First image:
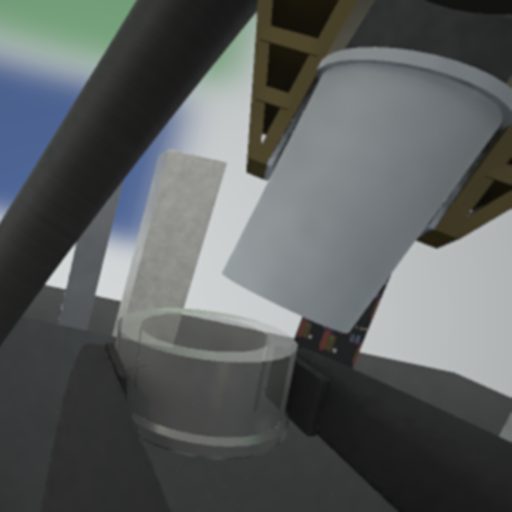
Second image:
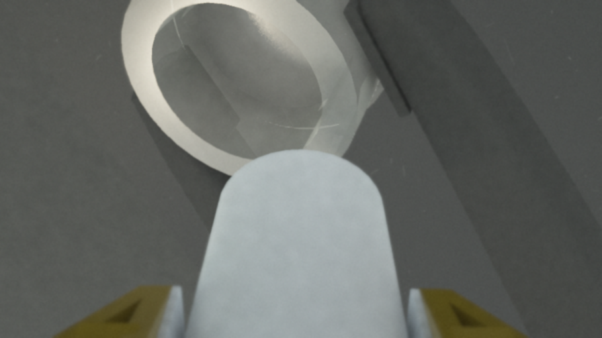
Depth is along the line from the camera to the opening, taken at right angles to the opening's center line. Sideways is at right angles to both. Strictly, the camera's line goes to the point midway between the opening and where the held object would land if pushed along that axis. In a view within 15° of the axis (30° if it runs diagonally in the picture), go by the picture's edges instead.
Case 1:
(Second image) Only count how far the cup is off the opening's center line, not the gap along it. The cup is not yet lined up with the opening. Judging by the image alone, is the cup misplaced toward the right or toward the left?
Toward the right
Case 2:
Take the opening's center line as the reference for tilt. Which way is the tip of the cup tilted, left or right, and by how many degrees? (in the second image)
Left, 14.5 degrees
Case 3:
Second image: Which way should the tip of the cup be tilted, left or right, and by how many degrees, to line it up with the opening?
Right, 14.5 degrees
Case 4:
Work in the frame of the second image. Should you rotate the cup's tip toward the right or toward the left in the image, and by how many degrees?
Toward the right, 14.5°
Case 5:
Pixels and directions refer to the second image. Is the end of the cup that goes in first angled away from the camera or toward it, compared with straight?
away
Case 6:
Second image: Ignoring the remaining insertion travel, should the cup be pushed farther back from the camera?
No.
